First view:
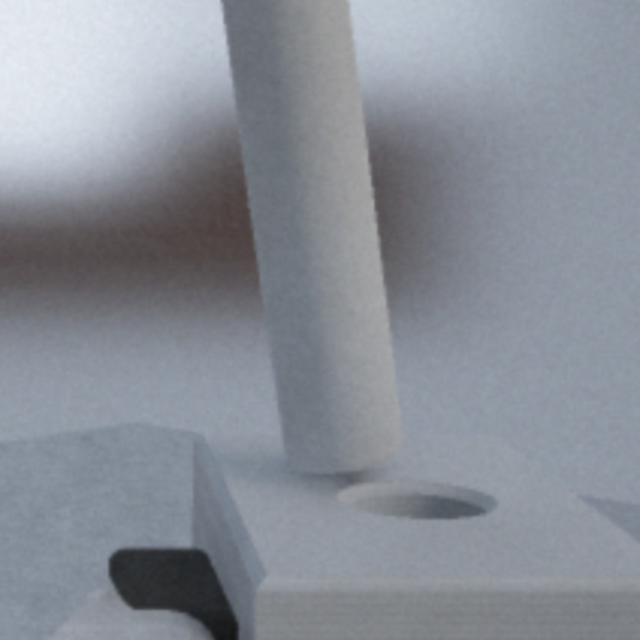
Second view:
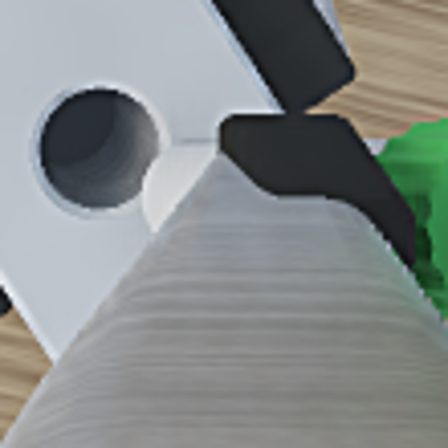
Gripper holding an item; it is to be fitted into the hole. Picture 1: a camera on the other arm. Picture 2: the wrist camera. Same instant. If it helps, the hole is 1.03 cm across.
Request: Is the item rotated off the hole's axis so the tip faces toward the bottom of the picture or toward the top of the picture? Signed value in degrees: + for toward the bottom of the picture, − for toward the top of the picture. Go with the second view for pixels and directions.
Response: 7
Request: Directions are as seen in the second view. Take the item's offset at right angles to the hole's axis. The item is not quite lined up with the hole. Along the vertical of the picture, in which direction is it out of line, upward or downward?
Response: Downward
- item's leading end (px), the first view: (344, 457)
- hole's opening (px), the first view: (417, 499)
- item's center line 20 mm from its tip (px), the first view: (311, 208)
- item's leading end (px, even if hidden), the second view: (193, 196)
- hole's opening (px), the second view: (101, 150)
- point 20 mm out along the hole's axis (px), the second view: (135, 185)
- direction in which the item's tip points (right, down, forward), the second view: [-0.20, 0.08, 0.98]
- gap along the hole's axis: 1.7 mm
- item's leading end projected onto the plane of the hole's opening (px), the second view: (189, 193)
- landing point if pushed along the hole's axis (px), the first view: (343, 477)
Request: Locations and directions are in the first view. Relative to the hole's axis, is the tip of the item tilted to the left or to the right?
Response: right
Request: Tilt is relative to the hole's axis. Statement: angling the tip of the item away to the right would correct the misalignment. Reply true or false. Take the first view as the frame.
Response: false
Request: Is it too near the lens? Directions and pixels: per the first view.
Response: No
